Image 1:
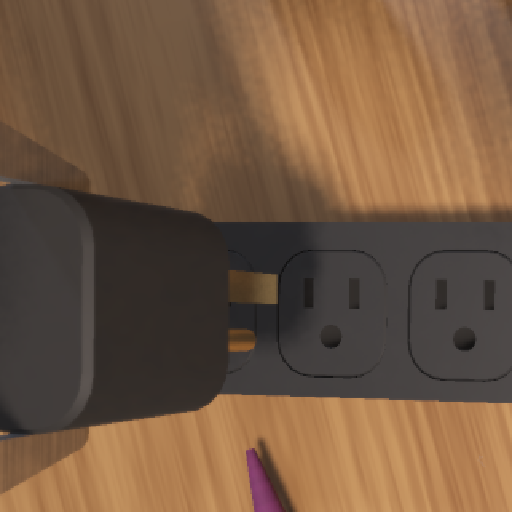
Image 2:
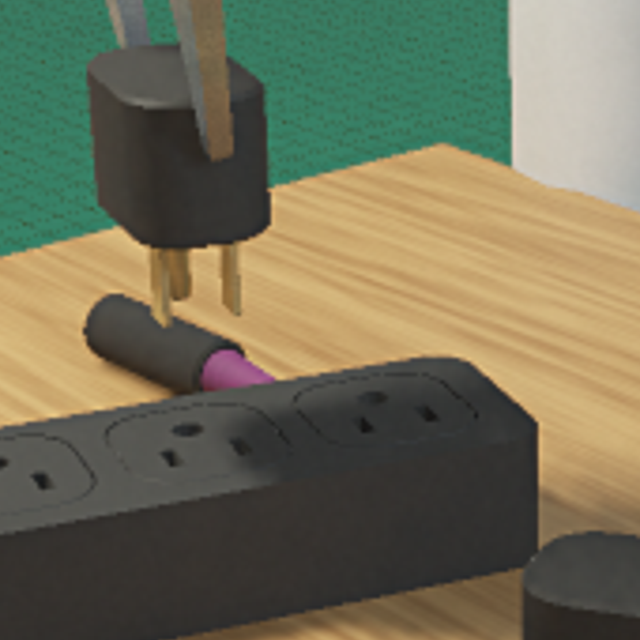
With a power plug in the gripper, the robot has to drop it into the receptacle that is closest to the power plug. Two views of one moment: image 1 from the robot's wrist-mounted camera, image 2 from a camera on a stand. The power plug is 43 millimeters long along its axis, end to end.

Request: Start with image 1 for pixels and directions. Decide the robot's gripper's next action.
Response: It's lined up and straight, so push it straight in.
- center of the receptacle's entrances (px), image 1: (331, 313)
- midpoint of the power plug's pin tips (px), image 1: (248, 312)
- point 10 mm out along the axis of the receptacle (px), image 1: (302, 312)
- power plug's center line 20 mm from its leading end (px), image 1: (159, 311)
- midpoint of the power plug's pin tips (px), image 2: (188, 307)
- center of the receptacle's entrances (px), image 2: (197, 441)
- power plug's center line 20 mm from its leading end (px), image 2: (182, 198)
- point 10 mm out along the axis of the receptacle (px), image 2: (194, 390)
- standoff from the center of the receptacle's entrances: 25.7 mm
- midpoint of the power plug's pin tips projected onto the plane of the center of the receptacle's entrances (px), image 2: (197, 441)
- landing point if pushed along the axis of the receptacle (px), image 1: (331, 314)
